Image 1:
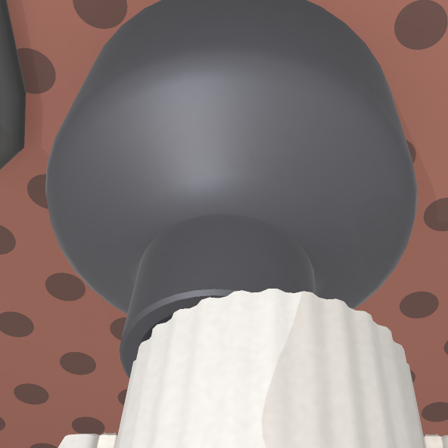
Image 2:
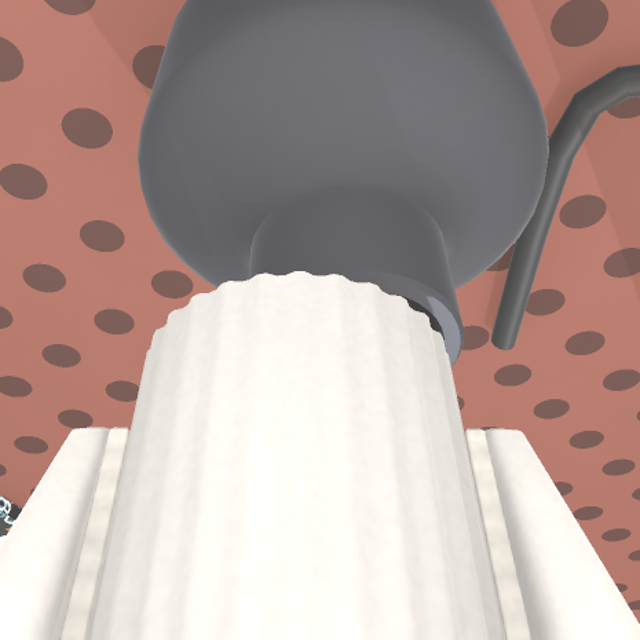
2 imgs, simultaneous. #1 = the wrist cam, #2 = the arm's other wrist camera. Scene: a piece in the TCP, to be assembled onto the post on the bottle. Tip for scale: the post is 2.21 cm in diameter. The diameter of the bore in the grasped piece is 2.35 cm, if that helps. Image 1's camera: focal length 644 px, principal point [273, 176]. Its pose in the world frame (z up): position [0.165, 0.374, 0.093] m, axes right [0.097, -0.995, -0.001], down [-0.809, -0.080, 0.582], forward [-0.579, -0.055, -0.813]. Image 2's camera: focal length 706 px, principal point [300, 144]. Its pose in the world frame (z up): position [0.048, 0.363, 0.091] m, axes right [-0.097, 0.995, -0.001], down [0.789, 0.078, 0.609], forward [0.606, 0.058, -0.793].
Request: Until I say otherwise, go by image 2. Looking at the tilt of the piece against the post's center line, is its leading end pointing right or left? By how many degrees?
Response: 0°

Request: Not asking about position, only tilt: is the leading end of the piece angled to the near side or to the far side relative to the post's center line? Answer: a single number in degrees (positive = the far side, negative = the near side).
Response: 1

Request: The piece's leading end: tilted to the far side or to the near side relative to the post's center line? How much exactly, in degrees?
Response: Far side, 1°
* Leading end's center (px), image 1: [270, 384]
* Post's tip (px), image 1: [220, 363]
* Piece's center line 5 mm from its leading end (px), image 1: [270, 427]
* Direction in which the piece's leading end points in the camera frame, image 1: [0.00, -0.60, 0.80]
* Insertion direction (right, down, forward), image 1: [0.00, -0.58, 0.81]
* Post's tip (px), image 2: [353, 348]
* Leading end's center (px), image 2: [297, 376]
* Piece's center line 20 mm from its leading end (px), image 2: [296, 607]
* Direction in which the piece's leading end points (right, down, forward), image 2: [0.00, -0.60, 0.80]
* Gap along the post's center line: 3.0 mm
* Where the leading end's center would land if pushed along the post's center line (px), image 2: [297, 350]
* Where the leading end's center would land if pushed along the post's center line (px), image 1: [271, 361]

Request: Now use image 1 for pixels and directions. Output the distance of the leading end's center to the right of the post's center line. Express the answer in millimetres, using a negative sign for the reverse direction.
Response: 5.6
